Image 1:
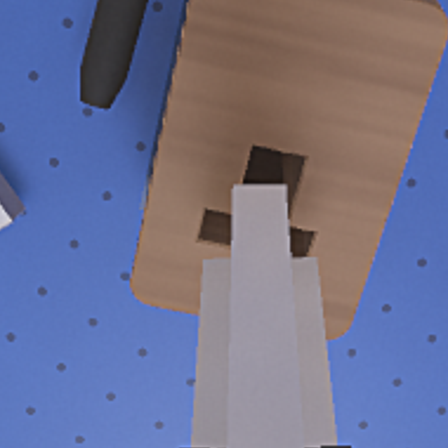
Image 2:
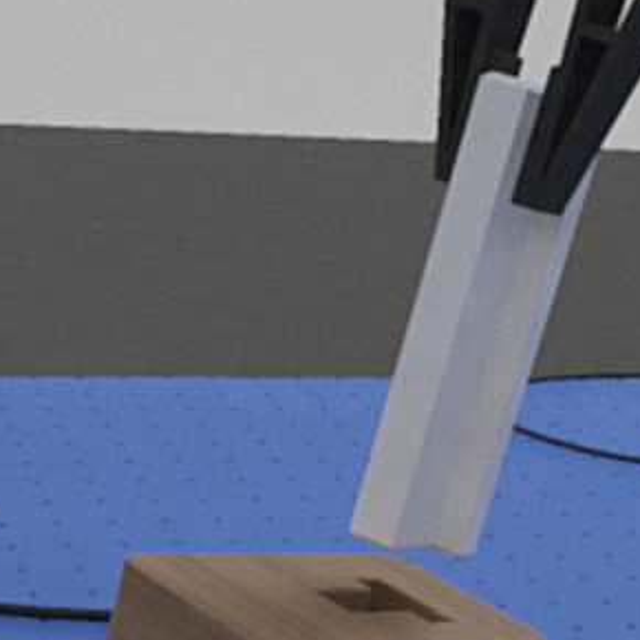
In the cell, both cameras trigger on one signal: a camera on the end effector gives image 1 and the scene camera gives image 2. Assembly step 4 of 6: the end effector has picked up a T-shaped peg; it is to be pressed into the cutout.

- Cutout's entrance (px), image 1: (265, 202)
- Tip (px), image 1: (259, 232)
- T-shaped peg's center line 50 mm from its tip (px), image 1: (263, 415)
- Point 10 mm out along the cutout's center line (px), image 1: (265, 227)
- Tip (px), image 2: (397, 542)
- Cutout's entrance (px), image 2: (375, 599)
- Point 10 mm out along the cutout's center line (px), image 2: (390, 548)
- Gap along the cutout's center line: 11.7 mm
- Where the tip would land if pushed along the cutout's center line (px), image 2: (380, 601)
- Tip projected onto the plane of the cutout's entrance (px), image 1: (259, 203)
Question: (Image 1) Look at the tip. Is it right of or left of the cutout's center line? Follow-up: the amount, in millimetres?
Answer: Left, 1.1 mm
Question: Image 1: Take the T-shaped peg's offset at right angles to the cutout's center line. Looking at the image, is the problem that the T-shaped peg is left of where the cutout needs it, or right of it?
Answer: It's left of it.
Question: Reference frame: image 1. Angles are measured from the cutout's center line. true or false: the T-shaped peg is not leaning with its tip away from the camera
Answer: true
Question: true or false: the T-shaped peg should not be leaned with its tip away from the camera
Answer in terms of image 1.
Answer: false
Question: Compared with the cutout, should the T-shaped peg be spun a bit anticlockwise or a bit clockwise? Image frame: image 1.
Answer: clockwise
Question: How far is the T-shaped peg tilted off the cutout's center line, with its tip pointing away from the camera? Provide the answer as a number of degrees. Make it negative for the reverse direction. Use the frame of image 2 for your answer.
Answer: -2.0
